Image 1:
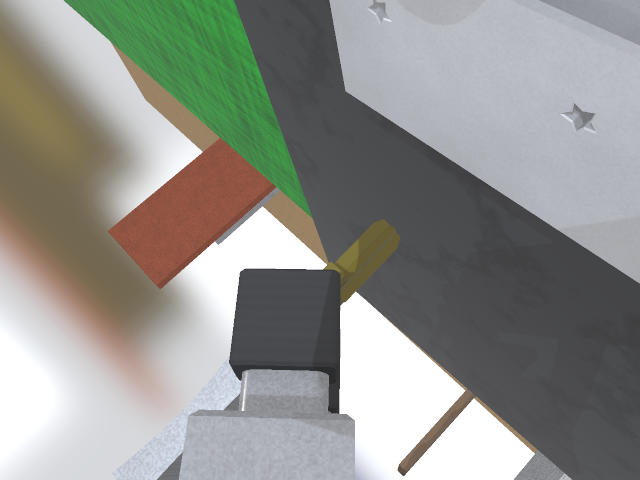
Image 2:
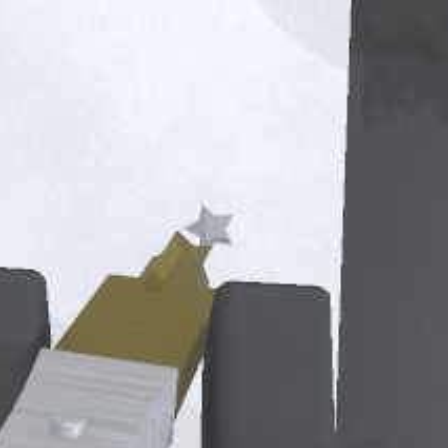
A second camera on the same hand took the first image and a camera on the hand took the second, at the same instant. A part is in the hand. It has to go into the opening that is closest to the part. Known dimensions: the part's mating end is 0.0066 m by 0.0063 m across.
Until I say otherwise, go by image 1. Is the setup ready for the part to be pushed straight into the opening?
No. Tilt the part's tail end 5.1° closer to the camera, pivoting on its tip. Roll it 3.9° counterclockwise, as seen from its tail end. Shift the part 10.5 mm down in the image and 2.8 mm closer to the camera. Then guide it straight in.
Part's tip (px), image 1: [390, 227]
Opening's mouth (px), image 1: [579, 119]
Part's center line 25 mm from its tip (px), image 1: [296, 325]
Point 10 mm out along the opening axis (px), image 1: [547, 151]
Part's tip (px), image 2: [188, 255]
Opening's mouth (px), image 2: [209, 230]
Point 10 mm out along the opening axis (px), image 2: [203, 252]
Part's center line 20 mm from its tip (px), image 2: [146, 327]
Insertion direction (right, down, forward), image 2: [0.11, -0.26, 0.96]
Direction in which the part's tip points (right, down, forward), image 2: [0.20, -0.25, 0.95]
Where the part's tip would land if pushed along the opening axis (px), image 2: [216, 157]
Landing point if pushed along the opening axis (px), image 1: [533, 90]

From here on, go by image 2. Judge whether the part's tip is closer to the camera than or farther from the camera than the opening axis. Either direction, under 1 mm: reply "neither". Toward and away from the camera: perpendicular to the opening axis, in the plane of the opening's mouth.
Closer

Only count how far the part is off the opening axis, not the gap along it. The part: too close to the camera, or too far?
Too close
